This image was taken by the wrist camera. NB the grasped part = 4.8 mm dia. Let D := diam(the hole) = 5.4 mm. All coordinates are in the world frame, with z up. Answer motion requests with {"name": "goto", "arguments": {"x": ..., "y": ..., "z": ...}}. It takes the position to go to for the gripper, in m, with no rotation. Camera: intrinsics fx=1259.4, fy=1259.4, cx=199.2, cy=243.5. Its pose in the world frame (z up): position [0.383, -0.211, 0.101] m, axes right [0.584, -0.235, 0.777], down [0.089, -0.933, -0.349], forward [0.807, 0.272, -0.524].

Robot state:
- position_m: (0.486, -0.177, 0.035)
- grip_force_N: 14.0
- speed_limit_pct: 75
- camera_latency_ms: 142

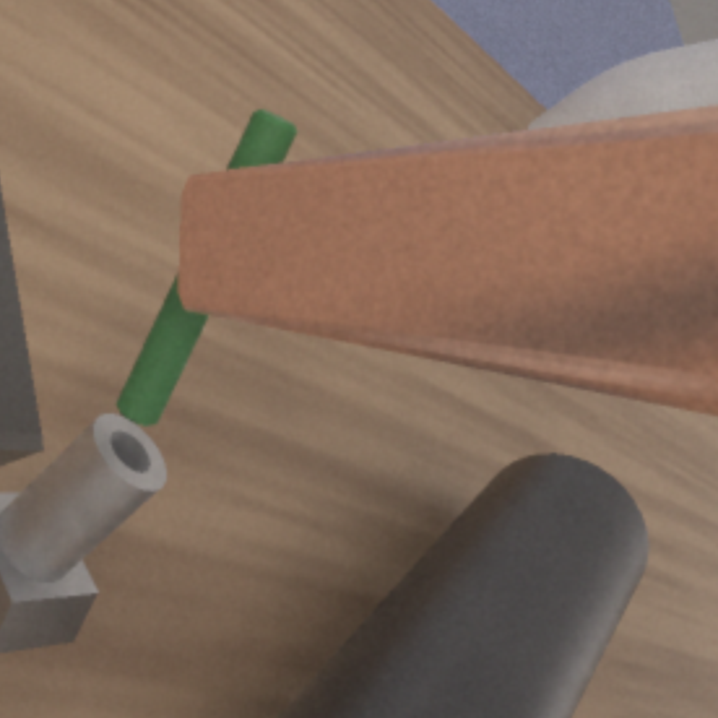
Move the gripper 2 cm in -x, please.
{"name": "goto", "arguments": {"x": 0.466, "y": -0.177, "z": 0.035}}
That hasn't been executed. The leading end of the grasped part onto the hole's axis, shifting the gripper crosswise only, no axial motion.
{"name": "goto", "arguments": {"x": 0.487, "y": -0.179, "z": 0.036}}
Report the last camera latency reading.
142 ms
